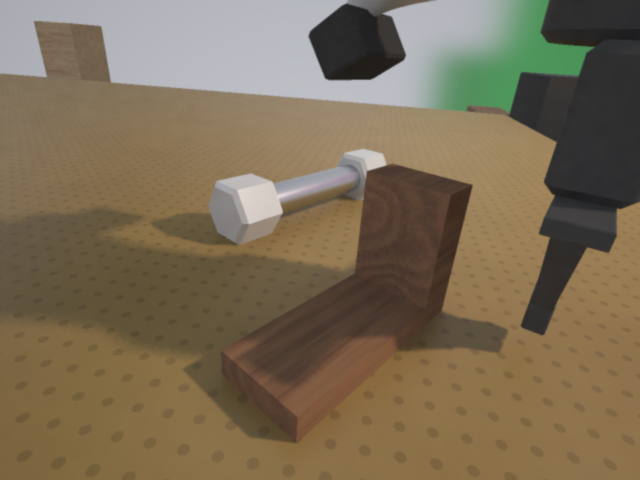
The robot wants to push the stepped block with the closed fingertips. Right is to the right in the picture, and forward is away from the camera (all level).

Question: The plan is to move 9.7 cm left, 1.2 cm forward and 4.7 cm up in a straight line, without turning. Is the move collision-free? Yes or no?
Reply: No
